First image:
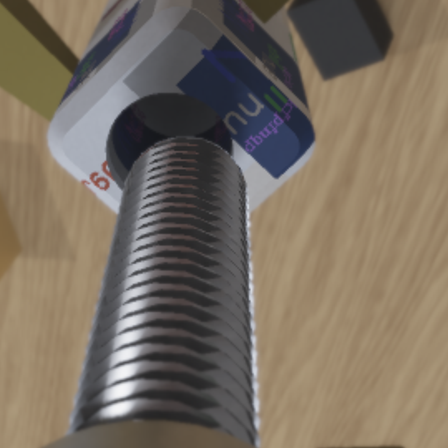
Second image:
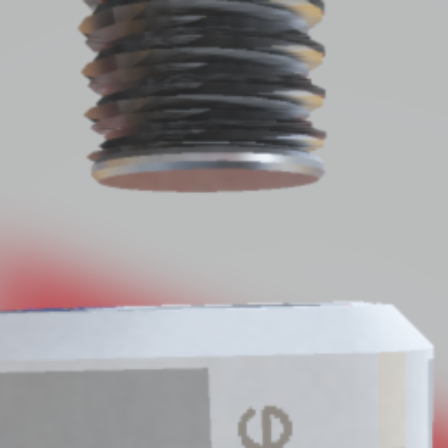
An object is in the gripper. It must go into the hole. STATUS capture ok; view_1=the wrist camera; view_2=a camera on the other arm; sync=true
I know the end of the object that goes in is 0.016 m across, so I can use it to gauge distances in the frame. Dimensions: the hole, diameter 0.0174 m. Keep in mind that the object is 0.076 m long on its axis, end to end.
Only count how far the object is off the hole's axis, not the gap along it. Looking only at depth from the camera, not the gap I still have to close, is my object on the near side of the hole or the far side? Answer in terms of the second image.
It's on the far side.

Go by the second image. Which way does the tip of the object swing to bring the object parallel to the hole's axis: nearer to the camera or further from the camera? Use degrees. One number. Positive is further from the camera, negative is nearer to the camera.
0

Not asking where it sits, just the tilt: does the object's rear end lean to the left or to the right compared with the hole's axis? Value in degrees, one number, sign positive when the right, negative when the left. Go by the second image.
0

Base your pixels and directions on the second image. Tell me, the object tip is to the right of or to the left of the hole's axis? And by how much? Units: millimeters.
left, 0.2 mm

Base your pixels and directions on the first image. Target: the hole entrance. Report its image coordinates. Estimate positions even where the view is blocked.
(169, 153)

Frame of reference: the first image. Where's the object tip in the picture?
(186, 191)

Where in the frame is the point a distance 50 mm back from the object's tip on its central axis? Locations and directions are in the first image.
(165, 431)

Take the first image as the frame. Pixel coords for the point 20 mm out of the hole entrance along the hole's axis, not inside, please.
(161, 216)

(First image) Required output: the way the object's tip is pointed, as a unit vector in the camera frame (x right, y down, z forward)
[-0.02, -0.44, 0.90]

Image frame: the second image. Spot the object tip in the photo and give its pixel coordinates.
(209, 181)

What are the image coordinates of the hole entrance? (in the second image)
(217, 306)

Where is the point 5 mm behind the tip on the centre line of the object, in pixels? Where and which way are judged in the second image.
(206, 101)

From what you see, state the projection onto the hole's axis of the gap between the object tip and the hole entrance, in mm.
8.1 mm

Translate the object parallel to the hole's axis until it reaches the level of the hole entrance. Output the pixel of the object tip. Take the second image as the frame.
(214, 306)

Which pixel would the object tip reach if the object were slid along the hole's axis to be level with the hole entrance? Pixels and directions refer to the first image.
(188, 167)

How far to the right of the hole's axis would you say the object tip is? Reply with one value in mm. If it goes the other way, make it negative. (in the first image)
+2.7

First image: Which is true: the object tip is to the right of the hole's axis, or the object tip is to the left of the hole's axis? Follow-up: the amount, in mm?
right, 2.7 mm
